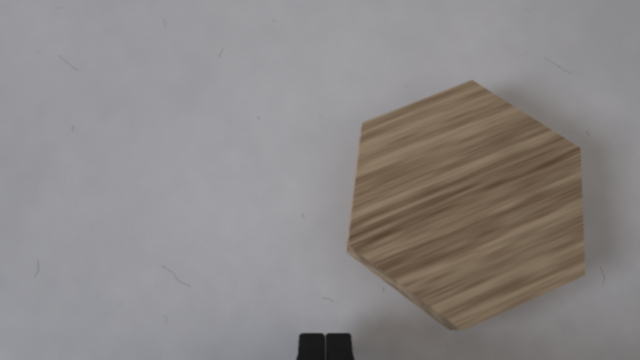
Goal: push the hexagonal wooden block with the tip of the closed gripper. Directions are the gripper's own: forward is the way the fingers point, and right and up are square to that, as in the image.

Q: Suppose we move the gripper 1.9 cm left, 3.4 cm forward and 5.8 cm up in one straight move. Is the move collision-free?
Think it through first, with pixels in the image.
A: Path of the gripper's tip: [325, 351] to [269, 147]
Height above the table: 1.1 cm to 1.9 cm
Nothing is in the way.
Answer: Yes.
